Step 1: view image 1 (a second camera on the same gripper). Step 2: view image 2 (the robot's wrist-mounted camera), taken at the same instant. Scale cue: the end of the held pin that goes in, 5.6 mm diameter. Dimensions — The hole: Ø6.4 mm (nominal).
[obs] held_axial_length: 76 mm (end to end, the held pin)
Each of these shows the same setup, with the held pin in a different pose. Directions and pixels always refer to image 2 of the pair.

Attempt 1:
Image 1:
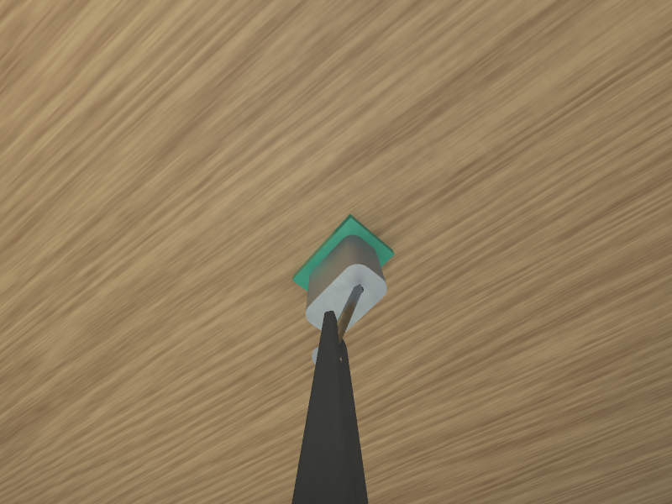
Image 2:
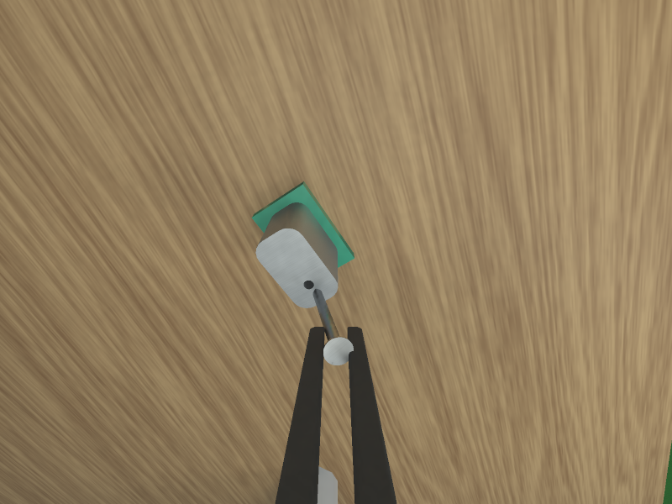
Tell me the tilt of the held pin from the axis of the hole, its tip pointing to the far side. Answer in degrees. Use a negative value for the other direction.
15

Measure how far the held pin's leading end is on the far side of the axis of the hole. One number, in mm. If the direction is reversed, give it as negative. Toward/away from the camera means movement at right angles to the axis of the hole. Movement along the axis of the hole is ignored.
1.5

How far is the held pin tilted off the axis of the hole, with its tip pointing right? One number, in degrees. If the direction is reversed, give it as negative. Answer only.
-8
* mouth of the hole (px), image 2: (308, 284)

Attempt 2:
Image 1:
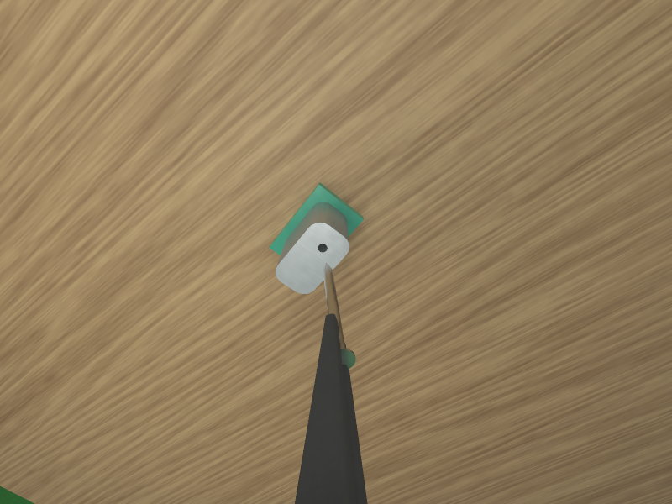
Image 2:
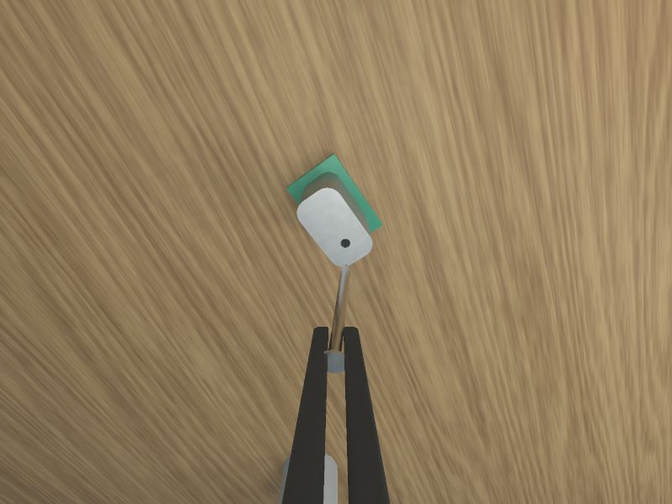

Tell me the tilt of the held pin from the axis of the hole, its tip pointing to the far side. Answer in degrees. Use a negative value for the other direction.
-4

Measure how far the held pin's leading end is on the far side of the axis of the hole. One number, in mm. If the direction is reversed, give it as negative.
3.5

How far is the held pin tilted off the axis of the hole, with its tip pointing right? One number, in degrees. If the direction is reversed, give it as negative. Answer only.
6
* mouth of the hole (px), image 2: (345, 243)

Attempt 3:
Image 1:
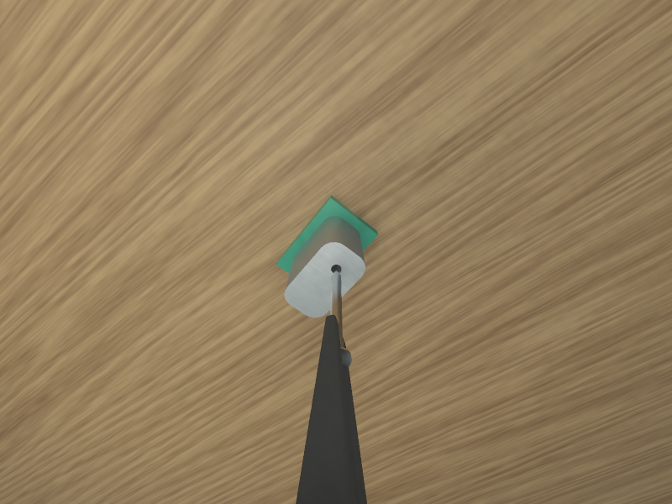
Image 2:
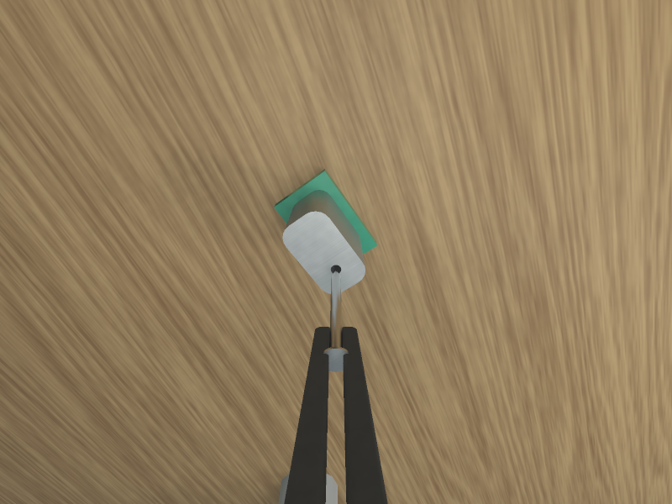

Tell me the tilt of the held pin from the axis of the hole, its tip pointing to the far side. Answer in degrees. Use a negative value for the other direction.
0

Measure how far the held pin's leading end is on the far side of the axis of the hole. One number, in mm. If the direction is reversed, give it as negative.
0.0

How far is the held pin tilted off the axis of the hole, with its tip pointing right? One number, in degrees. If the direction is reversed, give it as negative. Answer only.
0
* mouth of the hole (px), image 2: (336, 269)

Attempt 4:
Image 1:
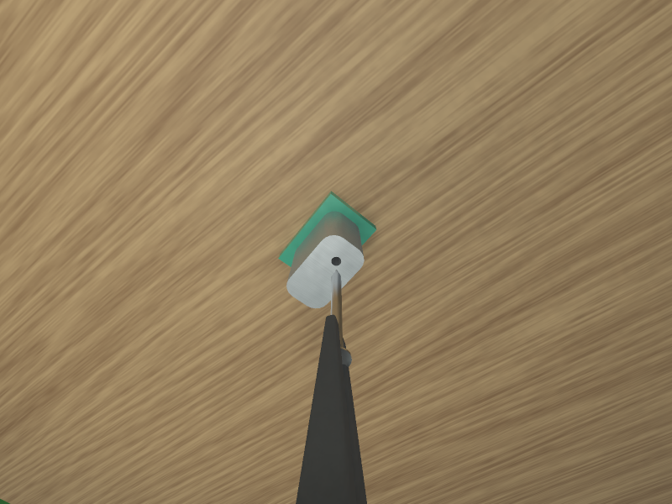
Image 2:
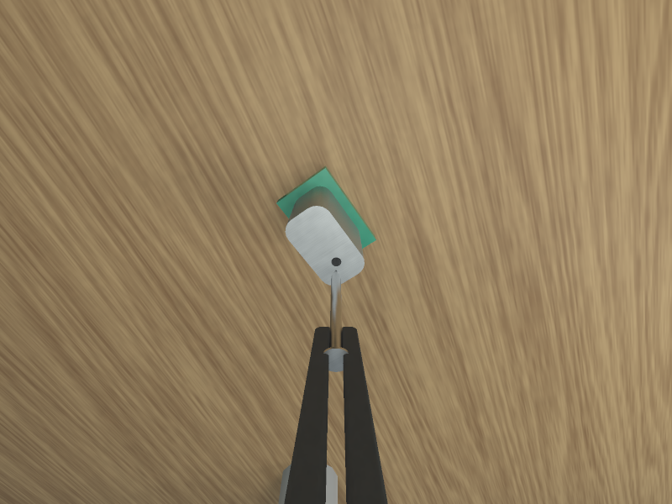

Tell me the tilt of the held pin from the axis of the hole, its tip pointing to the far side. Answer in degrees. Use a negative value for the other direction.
0

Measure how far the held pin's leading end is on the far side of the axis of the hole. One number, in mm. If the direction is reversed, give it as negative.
0.0

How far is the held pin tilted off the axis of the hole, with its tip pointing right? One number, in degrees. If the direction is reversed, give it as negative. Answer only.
0
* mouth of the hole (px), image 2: (336, 261)

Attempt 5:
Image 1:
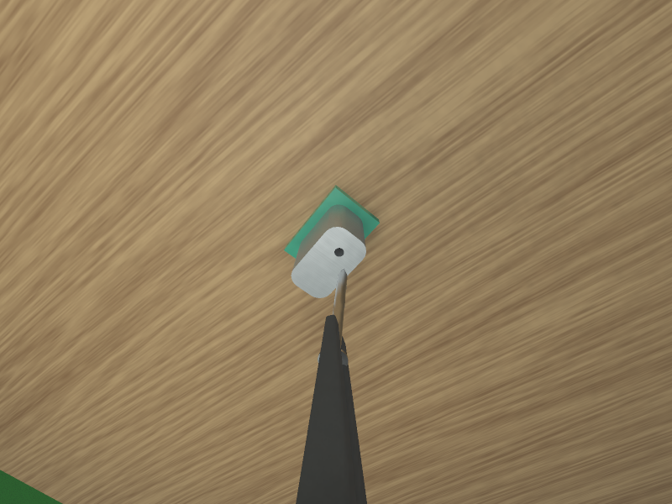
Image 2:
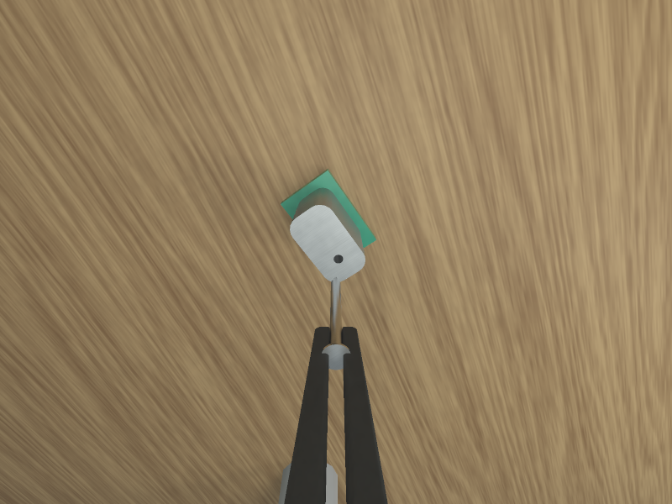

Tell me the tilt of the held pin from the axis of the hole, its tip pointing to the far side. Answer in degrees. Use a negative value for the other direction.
3

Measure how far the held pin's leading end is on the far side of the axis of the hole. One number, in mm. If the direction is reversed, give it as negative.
2.5

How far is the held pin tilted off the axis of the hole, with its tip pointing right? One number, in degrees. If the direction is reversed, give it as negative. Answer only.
0
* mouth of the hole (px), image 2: (338, 259)
